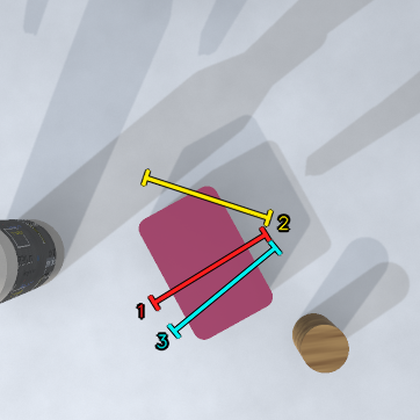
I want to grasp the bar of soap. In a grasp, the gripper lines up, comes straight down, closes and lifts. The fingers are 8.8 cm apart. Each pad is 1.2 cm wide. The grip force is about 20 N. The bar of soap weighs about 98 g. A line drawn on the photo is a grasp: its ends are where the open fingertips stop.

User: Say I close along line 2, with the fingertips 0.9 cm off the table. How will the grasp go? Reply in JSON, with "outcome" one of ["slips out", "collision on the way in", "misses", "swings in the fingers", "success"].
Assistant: {"outcome": "slips out"}
